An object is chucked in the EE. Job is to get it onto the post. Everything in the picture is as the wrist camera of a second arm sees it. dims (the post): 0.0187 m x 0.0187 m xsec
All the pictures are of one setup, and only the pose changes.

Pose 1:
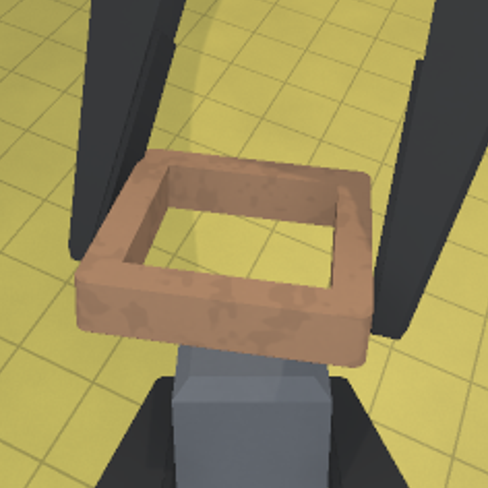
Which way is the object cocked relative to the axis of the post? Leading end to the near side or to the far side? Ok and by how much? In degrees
Near side, 1 degree
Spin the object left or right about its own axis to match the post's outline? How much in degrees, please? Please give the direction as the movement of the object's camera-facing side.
Right, 7 degrees
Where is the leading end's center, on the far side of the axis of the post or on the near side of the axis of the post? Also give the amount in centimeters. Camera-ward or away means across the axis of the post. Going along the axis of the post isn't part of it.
Far side, 0.1 cm

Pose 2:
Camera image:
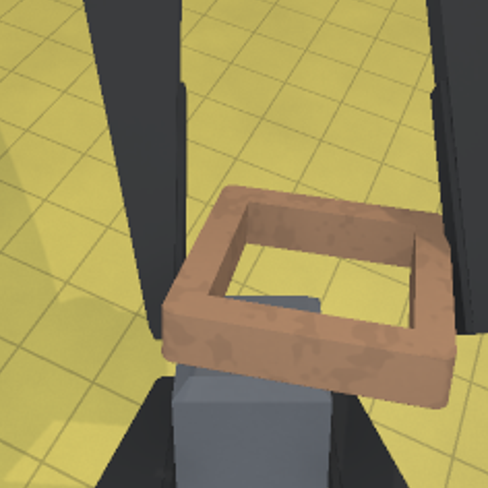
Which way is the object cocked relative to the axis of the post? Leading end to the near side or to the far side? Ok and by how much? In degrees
Near side, 4 degrees
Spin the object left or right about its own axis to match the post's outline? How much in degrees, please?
Right, 11 degrees
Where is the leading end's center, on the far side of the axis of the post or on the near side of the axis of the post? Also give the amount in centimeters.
Far side, 0.1 cm

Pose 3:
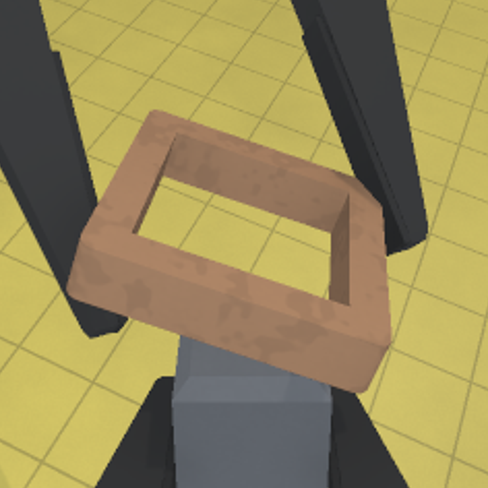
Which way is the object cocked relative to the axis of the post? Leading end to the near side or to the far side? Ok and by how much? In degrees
Far side, 1 degree
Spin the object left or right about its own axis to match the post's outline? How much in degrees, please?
Right, 7 degrees
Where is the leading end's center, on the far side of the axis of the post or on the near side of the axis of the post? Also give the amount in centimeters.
Near side, 0.4 cm

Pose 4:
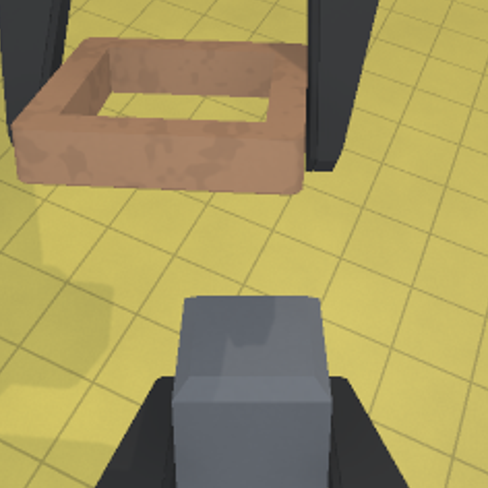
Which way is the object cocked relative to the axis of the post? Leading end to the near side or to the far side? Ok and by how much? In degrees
Near side, 2 degrees
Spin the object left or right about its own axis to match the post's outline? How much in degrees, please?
Right, 4 degrees
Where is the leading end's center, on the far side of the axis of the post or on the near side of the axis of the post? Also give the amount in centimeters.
Far side, 1.0 cm

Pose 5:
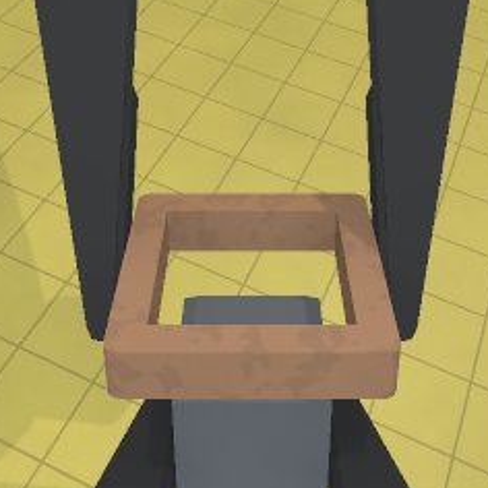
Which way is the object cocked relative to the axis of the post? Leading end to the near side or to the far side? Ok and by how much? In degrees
0 degrees
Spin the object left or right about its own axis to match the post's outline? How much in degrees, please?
0 degrees
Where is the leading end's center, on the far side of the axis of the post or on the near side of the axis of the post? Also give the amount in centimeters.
0.0 cm
